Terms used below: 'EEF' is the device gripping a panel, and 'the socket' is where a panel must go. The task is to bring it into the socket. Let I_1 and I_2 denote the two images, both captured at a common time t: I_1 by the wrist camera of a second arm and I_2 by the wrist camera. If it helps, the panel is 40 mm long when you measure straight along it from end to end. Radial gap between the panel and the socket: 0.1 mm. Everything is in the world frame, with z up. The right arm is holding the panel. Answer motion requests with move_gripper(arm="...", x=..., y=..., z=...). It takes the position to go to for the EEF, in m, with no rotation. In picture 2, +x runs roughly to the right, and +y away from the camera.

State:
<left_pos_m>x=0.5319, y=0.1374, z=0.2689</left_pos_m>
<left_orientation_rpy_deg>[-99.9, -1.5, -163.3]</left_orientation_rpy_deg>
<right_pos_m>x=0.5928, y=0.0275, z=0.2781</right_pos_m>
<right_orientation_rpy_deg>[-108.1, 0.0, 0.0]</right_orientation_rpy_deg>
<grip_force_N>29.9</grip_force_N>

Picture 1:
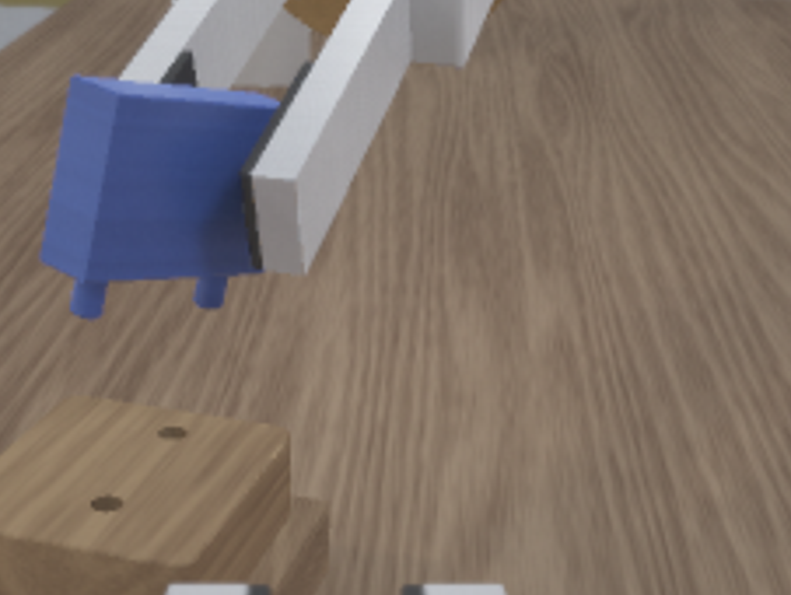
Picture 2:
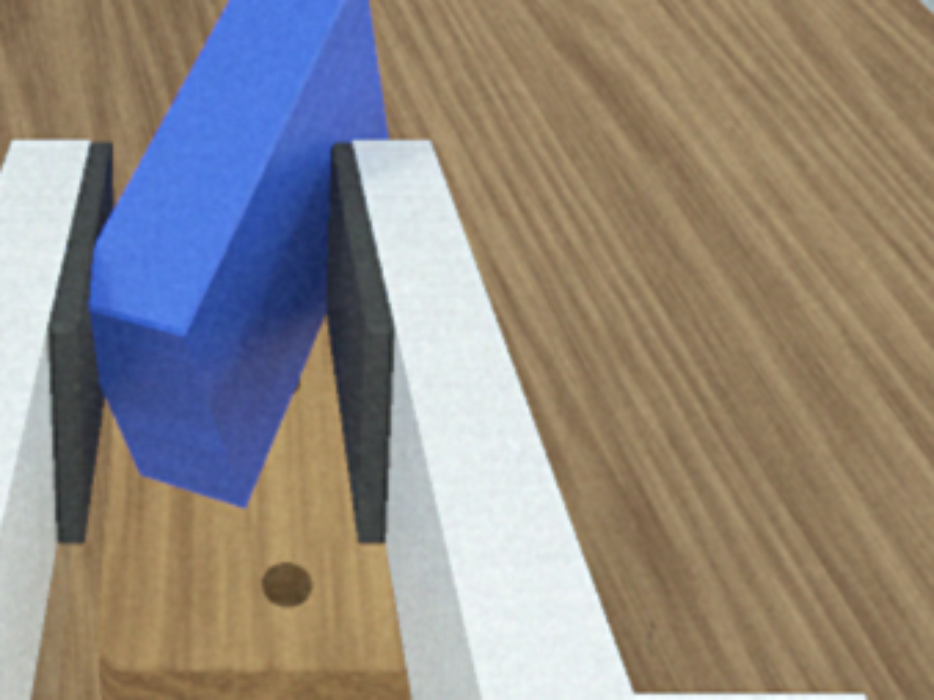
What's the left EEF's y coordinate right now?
0.1374 m

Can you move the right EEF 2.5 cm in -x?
move_gripper(arm="right", x=0.5678, y=0.0275, z=0.2781)

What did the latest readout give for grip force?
29.9 N

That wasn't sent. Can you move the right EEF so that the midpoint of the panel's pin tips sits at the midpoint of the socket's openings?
move_gripper(arm="right", x=0.5934, y=0.0324, z=0.2484)
